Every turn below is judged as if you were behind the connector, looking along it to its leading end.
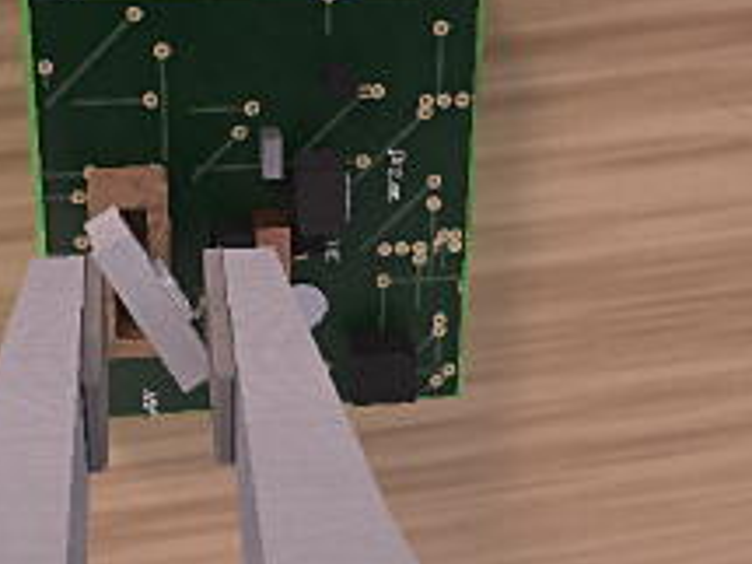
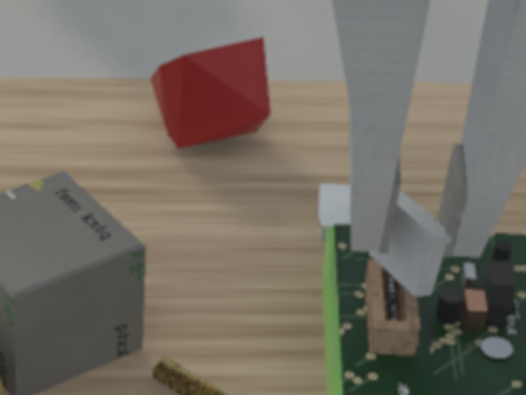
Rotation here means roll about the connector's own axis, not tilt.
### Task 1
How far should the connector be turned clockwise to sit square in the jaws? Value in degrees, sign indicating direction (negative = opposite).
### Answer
29.6
